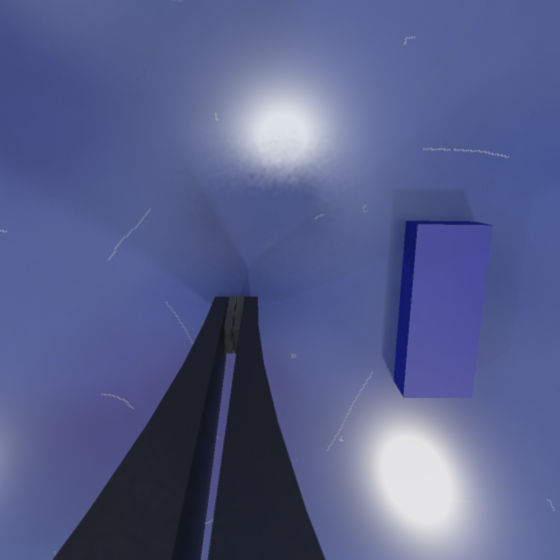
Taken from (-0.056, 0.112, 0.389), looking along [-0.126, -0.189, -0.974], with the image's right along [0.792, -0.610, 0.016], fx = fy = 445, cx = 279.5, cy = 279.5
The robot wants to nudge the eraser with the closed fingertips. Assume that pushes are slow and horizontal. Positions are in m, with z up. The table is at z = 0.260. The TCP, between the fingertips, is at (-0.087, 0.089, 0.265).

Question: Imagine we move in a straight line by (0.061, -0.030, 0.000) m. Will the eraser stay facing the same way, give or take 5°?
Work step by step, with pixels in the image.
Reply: The push goes from (237, 307) to (468, 261).
In the image, it goes mostly right.
The center of mass is at (439, 309).
The push's line passes above the center of mass.
Pushing right, above the center of mass, turns it clockwise.
Answer: No.
